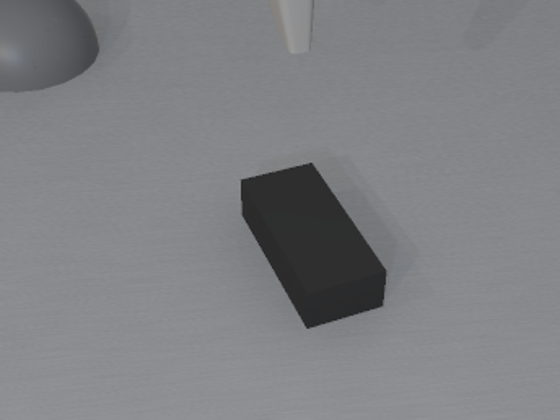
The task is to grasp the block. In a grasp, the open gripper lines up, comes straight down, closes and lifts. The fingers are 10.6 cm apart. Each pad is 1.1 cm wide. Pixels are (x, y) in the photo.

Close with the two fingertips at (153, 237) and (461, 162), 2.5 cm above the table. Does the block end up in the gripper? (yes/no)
no
